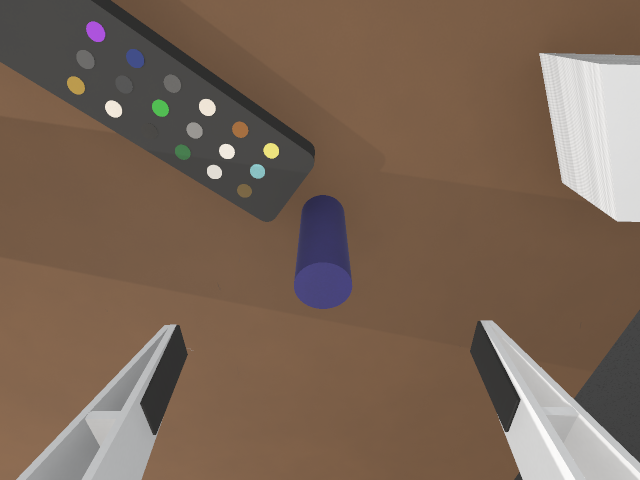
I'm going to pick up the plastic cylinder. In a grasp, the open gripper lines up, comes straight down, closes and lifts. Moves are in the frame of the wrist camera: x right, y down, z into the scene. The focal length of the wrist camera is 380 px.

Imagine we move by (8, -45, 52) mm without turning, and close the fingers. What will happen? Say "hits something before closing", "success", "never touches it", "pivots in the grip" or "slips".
never touches it
